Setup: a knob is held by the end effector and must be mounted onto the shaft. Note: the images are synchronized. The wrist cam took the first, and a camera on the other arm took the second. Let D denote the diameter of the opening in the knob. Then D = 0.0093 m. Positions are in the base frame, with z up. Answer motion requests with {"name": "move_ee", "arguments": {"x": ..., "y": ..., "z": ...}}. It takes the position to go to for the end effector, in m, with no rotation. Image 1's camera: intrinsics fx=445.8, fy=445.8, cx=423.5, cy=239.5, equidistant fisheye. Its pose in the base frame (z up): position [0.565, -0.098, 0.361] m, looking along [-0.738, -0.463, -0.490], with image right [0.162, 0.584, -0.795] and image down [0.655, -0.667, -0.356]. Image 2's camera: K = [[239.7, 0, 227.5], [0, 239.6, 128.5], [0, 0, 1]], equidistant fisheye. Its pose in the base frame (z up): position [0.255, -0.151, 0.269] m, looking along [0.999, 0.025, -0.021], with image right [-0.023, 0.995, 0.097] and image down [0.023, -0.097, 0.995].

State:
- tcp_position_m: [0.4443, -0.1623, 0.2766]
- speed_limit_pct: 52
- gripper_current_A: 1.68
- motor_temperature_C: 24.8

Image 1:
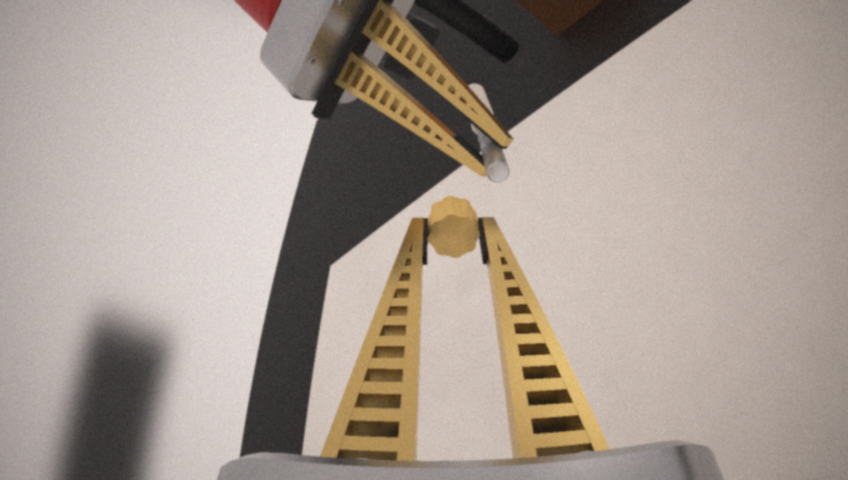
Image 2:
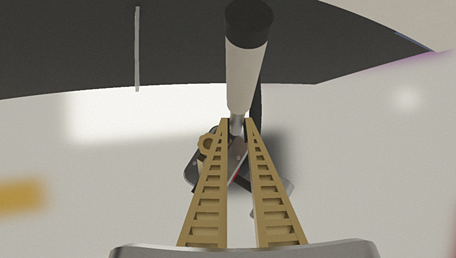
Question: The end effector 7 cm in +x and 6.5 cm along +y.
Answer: {"name": "move_ee", "arguments": {"x": 0.5143, "y": -0.0973, "z": 0.2766}}
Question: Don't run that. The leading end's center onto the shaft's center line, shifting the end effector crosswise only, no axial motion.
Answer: {"name": "move_ee", "arguments": {"x": 0.4457, "y": -0.1412, "z": 0.2706}}
